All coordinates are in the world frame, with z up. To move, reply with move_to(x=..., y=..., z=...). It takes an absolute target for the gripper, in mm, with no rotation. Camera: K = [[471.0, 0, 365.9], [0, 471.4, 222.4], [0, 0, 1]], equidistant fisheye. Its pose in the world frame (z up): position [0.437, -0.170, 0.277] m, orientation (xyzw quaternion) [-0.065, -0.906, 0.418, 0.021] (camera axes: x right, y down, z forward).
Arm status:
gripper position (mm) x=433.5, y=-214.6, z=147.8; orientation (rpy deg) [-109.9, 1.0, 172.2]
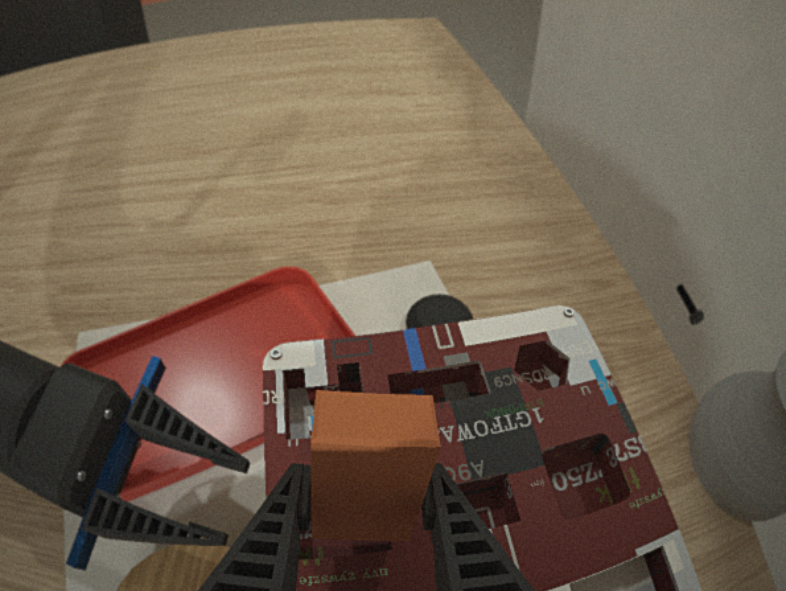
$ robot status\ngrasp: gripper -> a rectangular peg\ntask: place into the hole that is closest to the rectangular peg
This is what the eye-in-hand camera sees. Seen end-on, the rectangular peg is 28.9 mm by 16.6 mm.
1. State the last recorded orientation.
[-109.9, 1.0, 172.2]

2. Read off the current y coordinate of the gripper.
-214.6 mm
